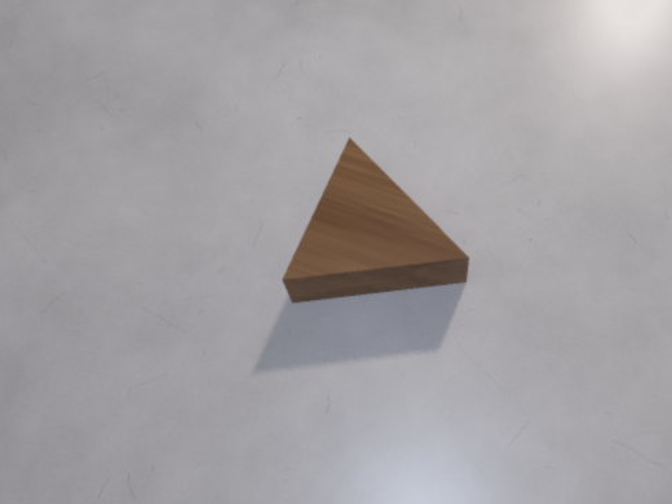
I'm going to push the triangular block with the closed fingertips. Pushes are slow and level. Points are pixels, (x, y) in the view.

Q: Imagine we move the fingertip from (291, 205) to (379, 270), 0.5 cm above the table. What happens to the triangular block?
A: It slides, and turns counterclockwise by about 35° (seen from above).
